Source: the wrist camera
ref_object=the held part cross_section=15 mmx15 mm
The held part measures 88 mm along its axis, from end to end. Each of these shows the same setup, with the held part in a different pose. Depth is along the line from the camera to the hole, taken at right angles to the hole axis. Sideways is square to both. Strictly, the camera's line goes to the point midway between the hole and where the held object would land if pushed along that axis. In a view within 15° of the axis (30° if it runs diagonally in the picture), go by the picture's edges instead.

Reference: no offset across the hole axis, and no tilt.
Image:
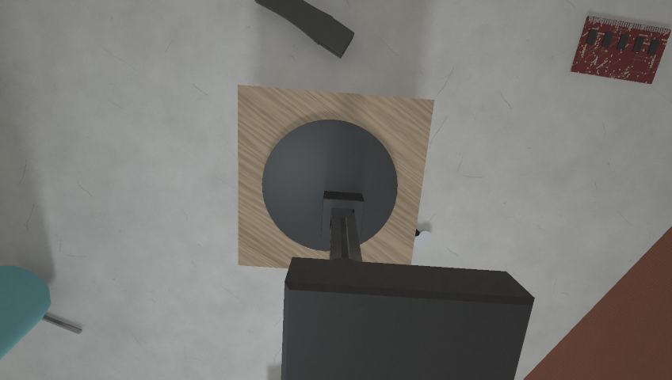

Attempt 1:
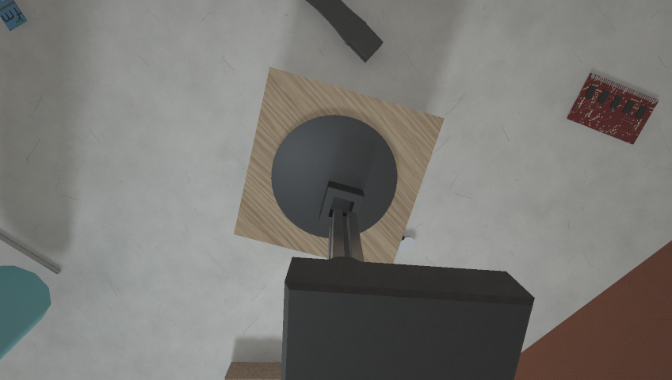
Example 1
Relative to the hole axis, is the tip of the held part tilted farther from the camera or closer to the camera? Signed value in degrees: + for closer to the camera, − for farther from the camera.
+1
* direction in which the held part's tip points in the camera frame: [0.00, -0.26, 0.97]
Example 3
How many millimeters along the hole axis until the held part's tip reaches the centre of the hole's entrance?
Hard to tell at this size: about 15 to 40 mm. A closer look would help.

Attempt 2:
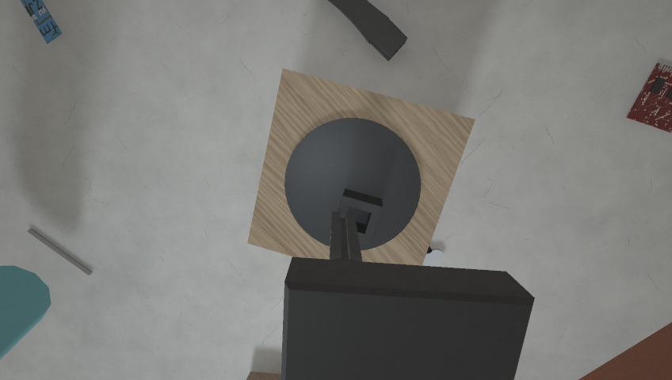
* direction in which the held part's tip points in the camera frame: [0.00, -0.24, 0.97]
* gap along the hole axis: 5.8 mm

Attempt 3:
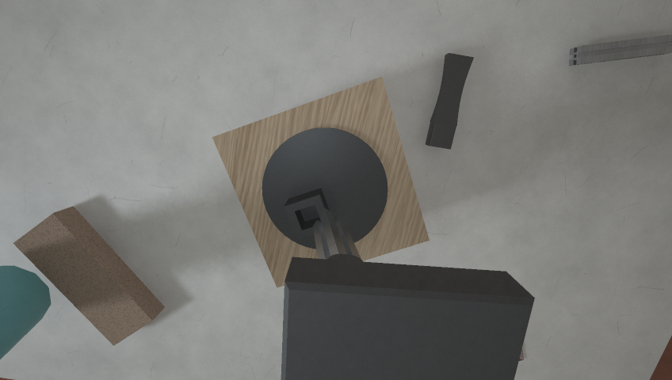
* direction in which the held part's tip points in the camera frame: [-0.13, -0.24, 0.96]
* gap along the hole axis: 24.3 mm

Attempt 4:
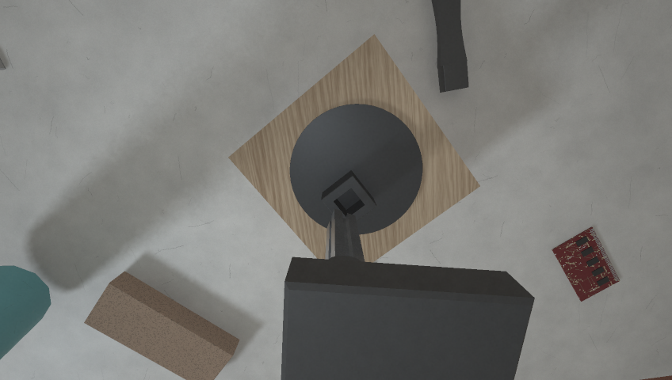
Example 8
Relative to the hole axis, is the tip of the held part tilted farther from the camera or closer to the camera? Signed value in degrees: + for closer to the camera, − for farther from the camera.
0
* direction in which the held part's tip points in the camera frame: [-0.01, -0.25, 0.97]
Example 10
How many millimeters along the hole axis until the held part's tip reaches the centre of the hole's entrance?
Hard to tell at this size: about 4 to 27 mm. A closer look would help.

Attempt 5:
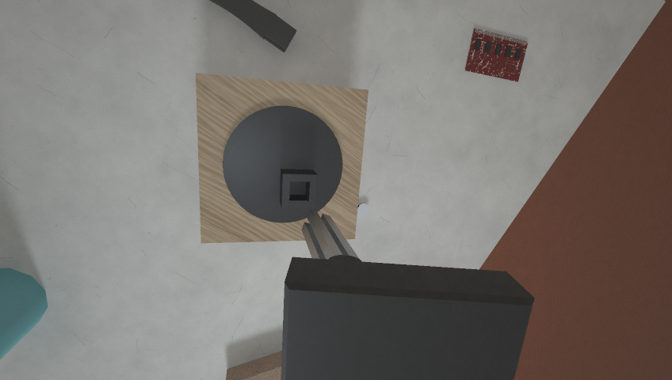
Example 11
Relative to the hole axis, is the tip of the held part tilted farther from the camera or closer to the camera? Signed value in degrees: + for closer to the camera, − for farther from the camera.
0
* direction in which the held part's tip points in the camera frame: [-0.24, -0.24, 0.94]
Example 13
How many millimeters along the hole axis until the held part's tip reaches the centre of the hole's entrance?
Hard to tell at this size: about 40 to 67 mm. A closer look would help.
